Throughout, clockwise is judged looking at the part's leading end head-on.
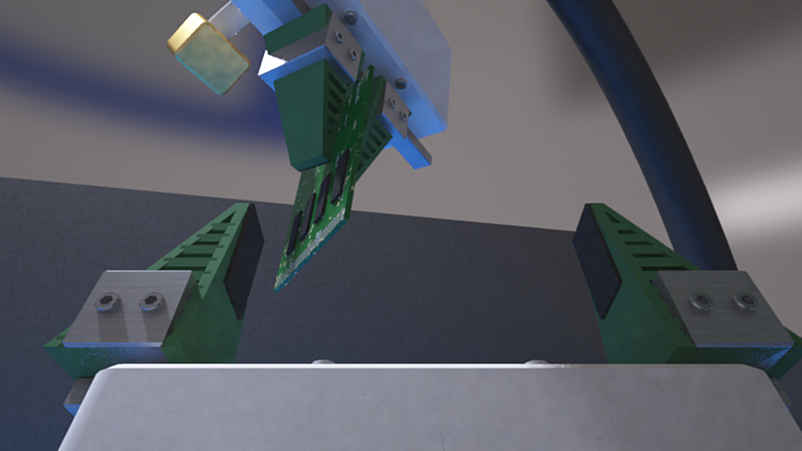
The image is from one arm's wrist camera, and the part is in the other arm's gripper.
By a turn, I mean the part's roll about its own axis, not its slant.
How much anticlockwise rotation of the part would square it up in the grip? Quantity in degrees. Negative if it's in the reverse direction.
-31
